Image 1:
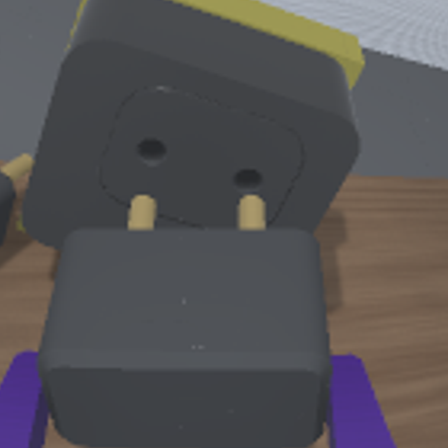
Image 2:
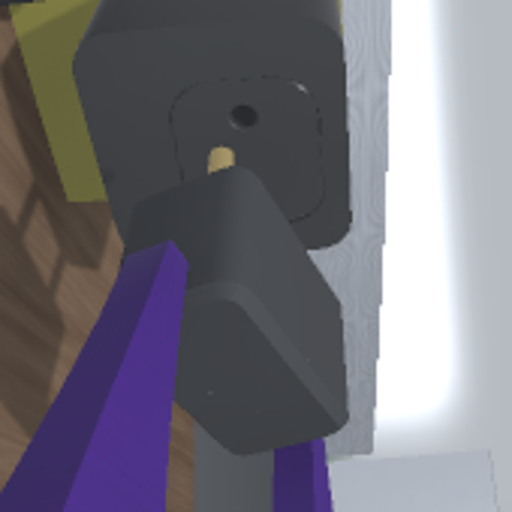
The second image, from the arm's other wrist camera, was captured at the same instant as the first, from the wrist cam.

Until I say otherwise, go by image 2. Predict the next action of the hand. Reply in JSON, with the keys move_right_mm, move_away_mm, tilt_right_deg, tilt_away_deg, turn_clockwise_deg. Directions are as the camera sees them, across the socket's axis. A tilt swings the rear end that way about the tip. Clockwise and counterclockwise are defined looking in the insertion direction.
{"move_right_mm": 0.0, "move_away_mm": 0.0, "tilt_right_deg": 0, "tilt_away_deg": 0, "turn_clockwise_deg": 21}
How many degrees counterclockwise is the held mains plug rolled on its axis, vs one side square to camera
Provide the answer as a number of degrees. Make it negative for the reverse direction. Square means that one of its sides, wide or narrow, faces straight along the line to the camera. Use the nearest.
+31
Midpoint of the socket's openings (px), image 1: (200, 166)
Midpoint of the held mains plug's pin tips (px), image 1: (197, 203)
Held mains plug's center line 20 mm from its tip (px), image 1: (192, 284)
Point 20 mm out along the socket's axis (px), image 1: (195, 239)
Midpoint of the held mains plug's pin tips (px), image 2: (246, 191)
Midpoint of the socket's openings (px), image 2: (248, 157)
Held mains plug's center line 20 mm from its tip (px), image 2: (241, 267)
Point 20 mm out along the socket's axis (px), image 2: (244, 225)
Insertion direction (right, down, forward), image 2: [0.00, -0.60, 0.80]
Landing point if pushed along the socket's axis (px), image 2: (248, 157)
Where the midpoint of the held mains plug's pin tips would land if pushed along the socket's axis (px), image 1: (200, 166)
